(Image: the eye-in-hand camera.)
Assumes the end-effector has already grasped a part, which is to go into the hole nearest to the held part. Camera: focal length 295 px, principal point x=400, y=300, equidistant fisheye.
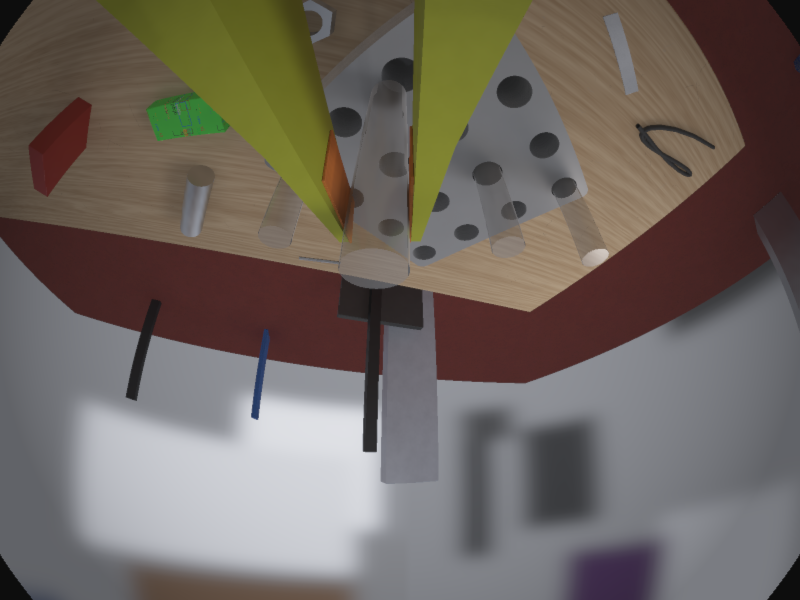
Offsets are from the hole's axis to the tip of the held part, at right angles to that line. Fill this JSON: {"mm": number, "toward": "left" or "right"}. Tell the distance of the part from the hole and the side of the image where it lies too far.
{"mm": 6.7, "toward": "left"}
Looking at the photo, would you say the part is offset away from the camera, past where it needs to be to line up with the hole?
Yes
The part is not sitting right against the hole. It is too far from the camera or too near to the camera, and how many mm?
Too far from the camera, by 13.3 mm.
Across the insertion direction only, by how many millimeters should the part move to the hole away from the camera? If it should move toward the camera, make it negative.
-13.3 mm
